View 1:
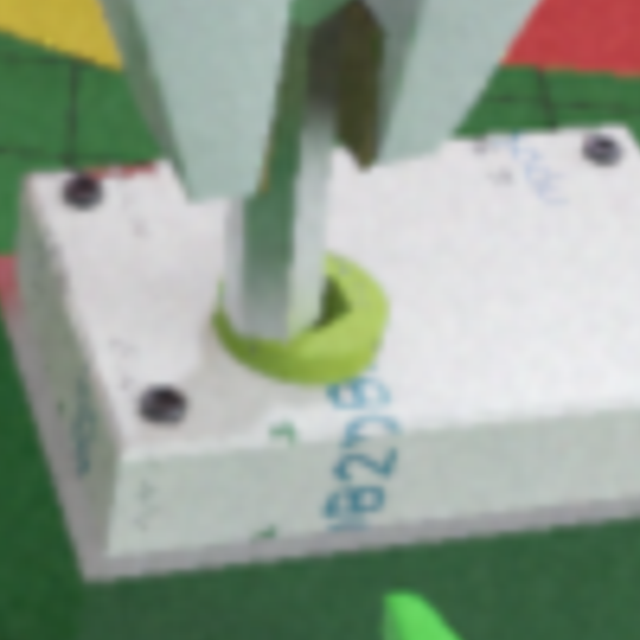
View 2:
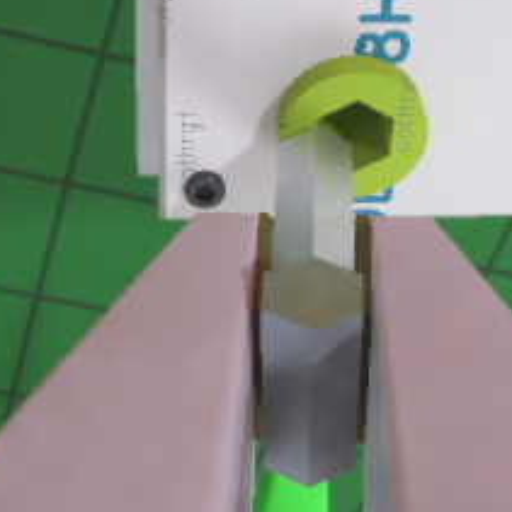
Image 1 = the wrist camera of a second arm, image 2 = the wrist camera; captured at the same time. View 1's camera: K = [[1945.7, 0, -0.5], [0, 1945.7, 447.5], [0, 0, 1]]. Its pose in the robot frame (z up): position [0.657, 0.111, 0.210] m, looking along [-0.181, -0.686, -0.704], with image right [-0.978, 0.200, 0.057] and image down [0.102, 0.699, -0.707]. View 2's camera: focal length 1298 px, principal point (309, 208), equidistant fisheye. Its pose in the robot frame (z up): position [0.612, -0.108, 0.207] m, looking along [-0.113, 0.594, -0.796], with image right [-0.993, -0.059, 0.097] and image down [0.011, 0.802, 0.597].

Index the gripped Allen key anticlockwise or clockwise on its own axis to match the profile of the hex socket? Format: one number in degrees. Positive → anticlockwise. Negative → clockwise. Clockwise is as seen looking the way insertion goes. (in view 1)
-3

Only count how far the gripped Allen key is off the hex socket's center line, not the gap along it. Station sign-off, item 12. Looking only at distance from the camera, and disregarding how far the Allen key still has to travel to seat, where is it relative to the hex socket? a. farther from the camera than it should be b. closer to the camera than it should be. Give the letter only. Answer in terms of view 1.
b

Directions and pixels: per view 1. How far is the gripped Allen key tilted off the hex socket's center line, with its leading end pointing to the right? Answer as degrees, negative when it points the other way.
6

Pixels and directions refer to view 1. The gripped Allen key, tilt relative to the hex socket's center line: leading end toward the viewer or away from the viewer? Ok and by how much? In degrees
3° away

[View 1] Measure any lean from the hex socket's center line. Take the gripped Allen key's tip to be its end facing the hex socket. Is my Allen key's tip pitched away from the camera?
Yes.

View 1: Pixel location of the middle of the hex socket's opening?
(304, 298)

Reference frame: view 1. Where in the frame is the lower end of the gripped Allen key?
(270, 313)

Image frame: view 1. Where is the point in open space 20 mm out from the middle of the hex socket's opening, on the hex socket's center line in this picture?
(340, 134)

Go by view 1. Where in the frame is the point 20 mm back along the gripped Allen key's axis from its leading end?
(280, 150)

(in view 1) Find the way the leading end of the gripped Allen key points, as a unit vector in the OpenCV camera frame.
[0.05, 0.69, 0.72]

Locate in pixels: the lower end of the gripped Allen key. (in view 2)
(315, 158)

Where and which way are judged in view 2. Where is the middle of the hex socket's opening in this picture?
(354, 137)

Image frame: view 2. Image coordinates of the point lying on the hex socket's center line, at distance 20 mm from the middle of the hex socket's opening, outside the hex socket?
(378, 245)

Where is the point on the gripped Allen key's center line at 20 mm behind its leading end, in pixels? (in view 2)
(312, 267)

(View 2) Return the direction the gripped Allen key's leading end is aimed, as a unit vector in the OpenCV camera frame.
[0.01, -0.59, 0.81]

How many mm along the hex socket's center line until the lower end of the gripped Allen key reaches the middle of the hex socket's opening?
0.6 mm

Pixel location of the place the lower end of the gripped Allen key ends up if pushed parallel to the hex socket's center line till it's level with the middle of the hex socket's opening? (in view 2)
(314, 155)

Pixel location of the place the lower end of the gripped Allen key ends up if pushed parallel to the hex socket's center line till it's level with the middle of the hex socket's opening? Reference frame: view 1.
(269, 318)

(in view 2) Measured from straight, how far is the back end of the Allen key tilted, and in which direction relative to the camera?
2°, toward the camera

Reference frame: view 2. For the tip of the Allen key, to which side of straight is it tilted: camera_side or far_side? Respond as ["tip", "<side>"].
["tip", "far_side"]
